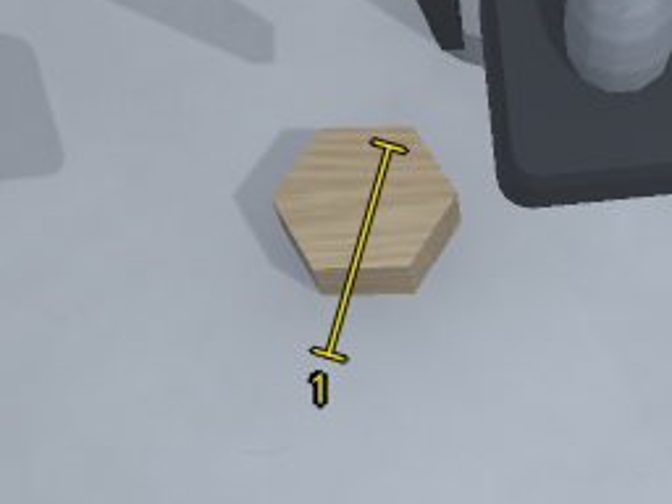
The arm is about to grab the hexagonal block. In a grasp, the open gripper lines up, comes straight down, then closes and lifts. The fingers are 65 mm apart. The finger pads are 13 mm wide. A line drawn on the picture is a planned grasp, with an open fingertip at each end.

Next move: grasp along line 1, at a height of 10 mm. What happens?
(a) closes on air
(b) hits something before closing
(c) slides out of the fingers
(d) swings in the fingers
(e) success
b
